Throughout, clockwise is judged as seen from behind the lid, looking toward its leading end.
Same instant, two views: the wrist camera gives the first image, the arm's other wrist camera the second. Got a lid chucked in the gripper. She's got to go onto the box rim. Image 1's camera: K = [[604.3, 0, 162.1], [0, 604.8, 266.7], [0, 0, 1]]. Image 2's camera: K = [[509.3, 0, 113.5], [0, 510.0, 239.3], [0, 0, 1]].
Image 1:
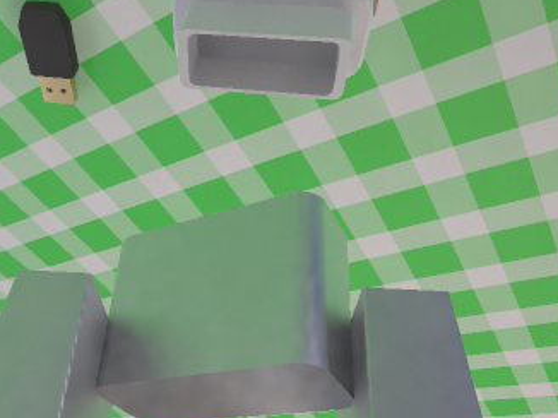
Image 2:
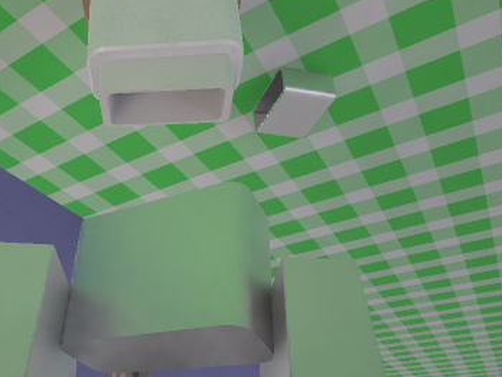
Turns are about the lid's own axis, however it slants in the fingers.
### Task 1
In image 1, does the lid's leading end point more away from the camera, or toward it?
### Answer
away
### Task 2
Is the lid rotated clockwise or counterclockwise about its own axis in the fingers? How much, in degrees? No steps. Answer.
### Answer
counterclockwise, 26.2 degrees
